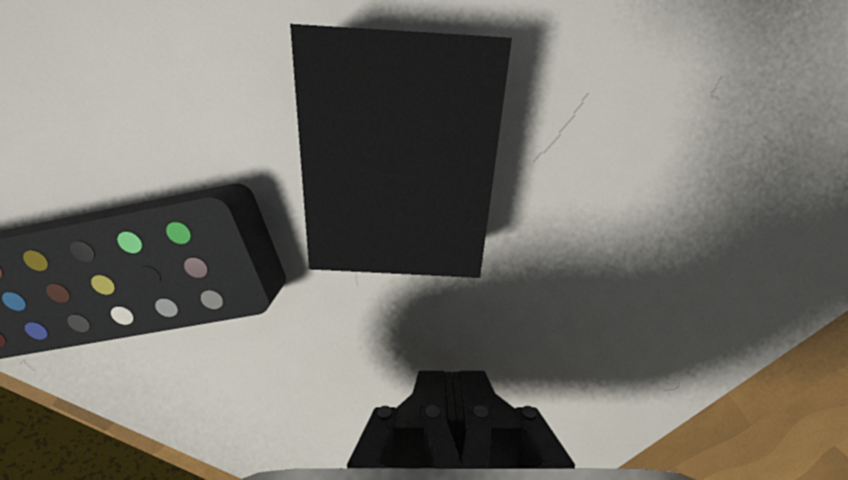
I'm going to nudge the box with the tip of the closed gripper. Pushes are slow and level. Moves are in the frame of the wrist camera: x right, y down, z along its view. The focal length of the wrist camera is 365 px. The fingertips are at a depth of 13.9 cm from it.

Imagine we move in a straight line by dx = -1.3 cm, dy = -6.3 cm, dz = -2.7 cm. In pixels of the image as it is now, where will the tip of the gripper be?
[415, 222]

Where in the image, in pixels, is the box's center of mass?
[400, 158]

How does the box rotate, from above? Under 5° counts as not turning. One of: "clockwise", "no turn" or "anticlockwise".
no turn
